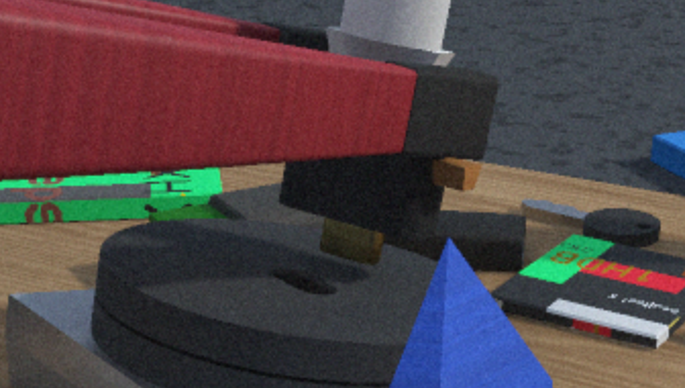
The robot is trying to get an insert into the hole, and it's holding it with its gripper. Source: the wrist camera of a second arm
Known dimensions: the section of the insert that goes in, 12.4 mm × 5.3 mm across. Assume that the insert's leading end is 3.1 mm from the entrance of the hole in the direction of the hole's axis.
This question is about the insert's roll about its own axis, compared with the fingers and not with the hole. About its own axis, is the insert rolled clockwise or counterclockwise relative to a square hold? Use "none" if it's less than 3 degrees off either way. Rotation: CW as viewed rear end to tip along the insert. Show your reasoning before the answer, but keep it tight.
Across its tip, its midline runs from (322, 248) to (376, 264)
Square in the fingers, that would run from (330, 248) to (367, 265)
So it's rolled about 26° counterclockwise
Answer: Counterclockwise
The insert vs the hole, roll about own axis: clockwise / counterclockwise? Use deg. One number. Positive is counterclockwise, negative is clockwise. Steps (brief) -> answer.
Across its tip, its midline runs from (322, 248) to (376, 264)
Matched to the hole, that would run from (330, 248) to (367, 265)
So it's rolled about 26° counterclockwise
Answer: 26
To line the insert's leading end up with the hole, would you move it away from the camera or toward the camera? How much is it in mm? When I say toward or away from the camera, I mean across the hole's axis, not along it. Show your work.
Tip at (348, 256), hole at (303, 281)
Gap along the axis ≈ 3.1 mm
Pushed straight in, it lands at (346, 271)
Its miss has a component of 16.3 px away from the camera
Scale that way ≈ 1.41 px/mm
Offset = 16.3 / 1.41 = 11.6 mm
Answer: Toward, 11.6 mm
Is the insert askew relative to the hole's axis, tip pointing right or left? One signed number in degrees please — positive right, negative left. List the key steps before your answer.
Tip at (348, 256)
30 mm back along its center line: (378, 102)
If it were straight, that would be at (374, 103)
The difference has a component of 3.3 px right
At about 5.34 px/mm, that's 3.3 / 5.34 = 0.6 mm
Its rear end leans asin(0.6 / 30) = 1° that way, so its tip points left
Answer: -1
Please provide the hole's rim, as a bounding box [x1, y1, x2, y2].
[273, 269, 333, 293]
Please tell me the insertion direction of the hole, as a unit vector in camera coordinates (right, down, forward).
[-0.16, 0.95, 0.28]
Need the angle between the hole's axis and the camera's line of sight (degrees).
74 degrees
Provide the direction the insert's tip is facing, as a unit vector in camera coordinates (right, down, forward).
[-0.18, 0.95, 0.24]
